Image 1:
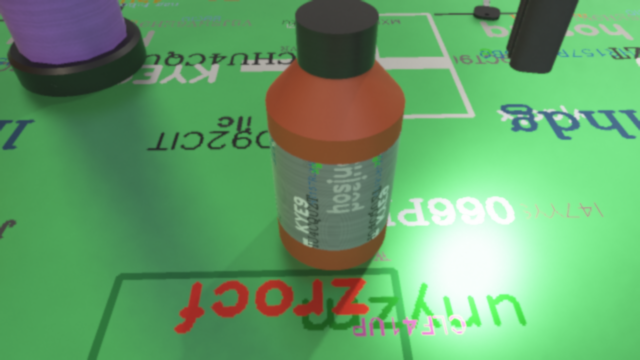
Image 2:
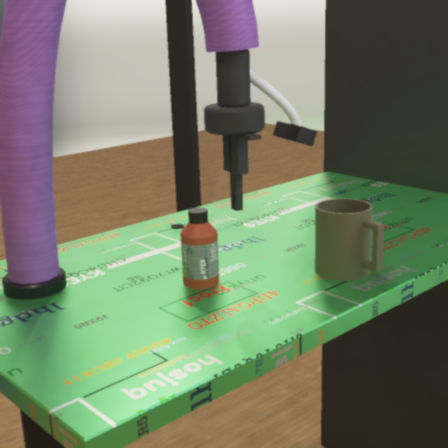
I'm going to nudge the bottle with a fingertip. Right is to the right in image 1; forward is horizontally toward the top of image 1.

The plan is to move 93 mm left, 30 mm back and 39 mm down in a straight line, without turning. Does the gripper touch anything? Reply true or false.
true
